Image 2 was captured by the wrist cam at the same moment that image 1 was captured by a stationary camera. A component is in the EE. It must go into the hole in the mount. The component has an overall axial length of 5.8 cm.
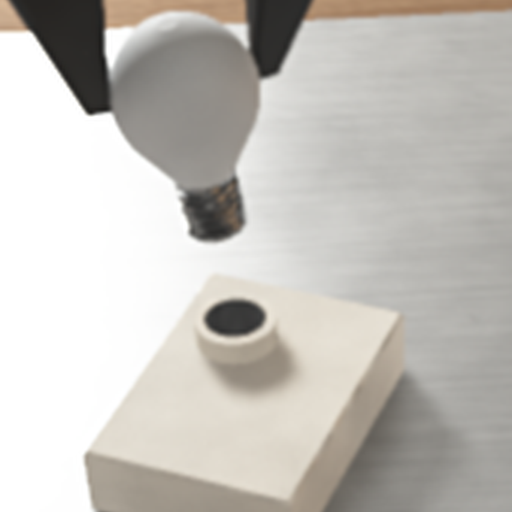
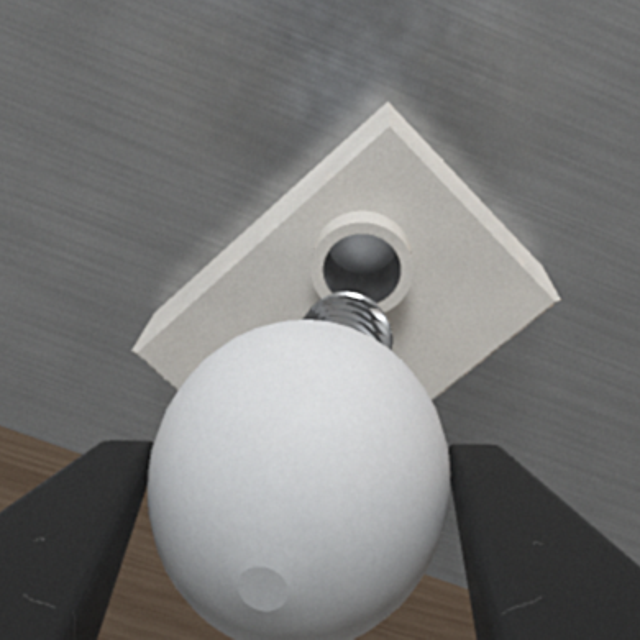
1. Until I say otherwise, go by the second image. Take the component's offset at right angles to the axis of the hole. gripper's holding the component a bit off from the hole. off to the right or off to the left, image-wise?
to the left

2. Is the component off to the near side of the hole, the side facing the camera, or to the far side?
near

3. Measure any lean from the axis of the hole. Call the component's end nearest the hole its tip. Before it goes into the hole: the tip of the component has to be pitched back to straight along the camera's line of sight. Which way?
Toward the lens

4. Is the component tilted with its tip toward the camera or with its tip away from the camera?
It's tilted 3° with its tip away from the camera.

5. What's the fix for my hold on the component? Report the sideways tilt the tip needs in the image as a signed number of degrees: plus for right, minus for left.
-7°
